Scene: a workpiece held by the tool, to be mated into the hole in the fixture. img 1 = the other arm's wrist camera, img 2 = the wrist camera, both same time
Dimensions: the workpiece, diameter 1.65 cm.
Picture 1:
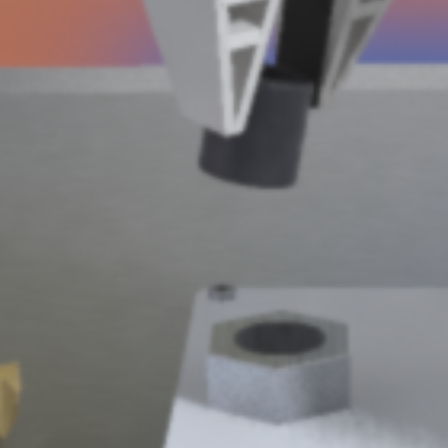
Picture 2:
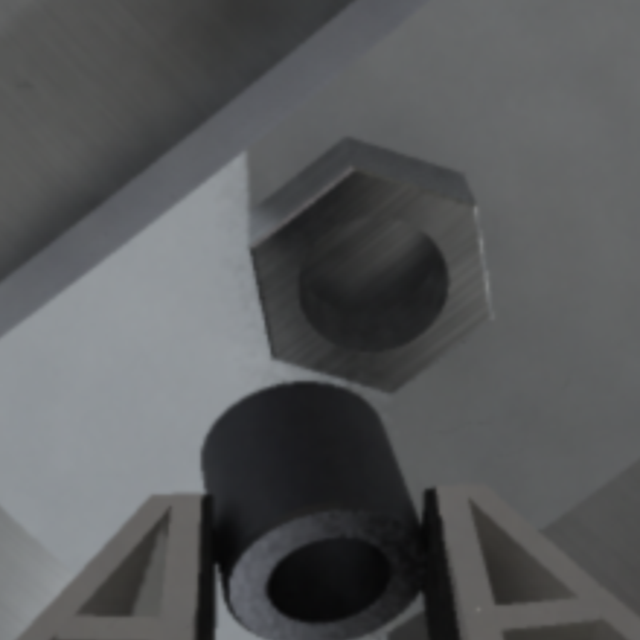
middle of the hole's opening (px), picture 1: (279, 338)
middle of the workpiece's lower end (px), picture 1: (247, 173)
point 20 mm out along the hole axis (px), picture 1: (278, 229)
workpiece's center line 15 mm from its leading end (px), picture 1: (262, 82)
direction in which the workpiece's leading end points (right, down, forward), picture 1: [-0.18, 0.88, 0.44]
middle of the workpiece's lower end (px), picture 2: (294, 454)
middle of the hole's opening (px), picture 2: (373, 286)
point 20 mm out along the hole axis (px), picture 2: (391, 370)
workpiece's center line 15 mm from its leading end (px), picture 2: (325, 568)
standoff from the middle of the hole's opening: 32.4 mm
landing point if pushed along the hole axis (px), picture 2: (286, 301)
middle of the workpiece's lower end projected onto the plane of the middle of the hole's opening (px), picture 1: (250, 355)

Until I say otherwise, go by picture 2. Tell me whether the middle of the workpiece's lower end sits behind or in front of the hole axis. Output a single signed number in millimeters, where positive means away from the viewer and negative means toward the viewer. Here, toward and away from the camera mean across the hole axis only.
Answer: 0.5

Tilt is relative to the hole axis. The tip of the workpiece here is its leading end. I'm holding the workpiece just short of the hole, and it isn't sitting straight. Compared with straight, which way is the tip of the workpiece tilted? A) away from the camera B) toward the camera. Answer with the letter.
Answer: B

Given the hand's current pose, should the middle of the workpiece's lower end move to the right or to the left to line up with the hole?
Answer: right

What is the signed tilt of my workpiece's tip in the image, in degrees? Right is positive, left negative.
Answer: -7°

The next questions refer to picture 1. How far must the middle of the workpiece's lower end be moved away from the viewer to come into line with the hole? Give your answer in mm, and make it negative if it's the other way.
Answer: 8.3

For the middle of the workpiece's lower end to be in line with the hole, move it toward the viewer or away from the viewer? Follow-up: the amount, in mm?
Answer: away, 8.3 mm
